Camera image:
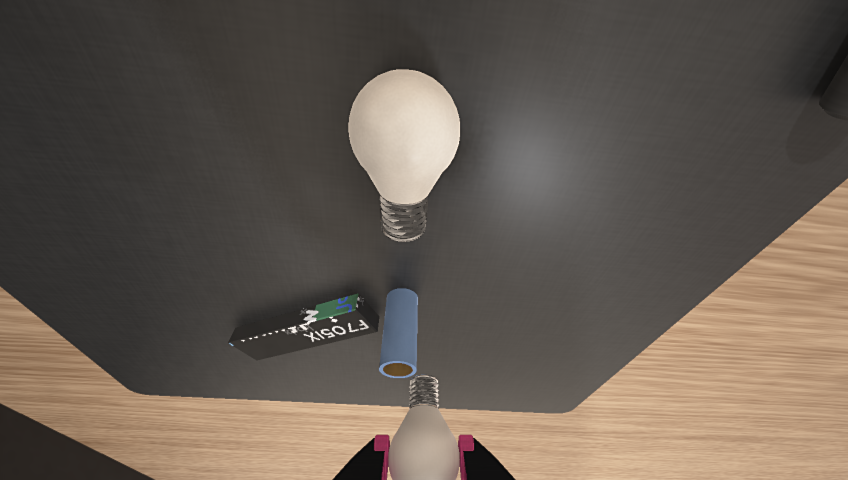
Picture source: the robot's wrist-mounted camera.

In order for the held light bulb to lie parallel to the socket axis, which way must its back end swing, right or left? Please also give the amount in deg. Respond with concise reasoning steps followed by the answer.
Leading end at [424, 380]
30 mm back along its center line: [424, 467]
If it were straight, that would be at [424, 467]
The difference has a component of 0.0 px left
At about 2.88 px/mm, that's 0.0 / 2.88 = 0.0 mm
Its back end leans asin(0.0 / 30) = 0° that way
So: 0°

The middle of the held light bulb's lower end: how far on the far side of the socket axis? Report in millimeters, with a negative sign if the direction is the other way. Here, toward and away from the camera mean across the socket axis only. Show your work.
Leading end at [424, 380], socket at [397, 369]
Gap along the axis ≈ 8.0 mm
Pushed straight in, it lands at [424, 362]
Its miss has a component of 8.5 px to the near side
Scale that way ≈ 1.05 px/mm
Offset = 8.5 / 1.05 = 8.1 mm
So: -8.1

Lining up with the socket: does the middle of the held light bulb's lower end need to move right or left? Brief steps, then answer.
Leading end at [424, 380], socket at [397, 369]
Gap along the axis ≈ 8.0 mm
Pushed straight in, it lands at [424, 362]
Its miss has a component of 25.9 px right
Scale that way ≈ 2.25 px/mm
Offset = 25.9 / 2.25 = 11.5 mm
So: left

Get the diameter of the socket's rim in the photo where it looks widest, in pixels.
30

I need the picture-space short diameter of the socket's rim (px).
14

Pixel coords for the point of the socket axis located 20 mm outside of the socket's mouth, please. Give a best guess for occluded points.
[394, 418]

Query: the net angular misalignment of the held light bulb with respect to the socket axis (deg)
0
